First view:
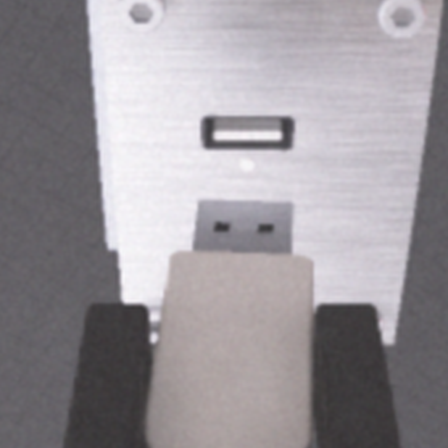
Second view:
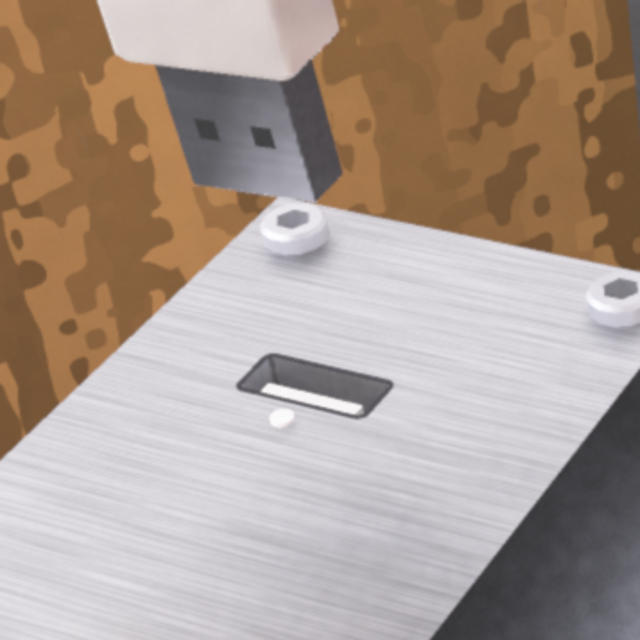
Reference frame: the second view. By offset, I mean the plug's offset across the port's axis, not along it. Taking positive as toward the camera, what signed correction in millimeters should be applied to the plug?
+1 mm
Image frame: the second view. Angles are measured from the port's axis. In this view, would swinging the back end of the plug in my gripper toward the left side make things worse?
Yes
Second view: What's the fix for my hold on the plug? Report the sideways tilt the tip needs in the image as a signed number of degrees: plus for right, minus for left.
-4°
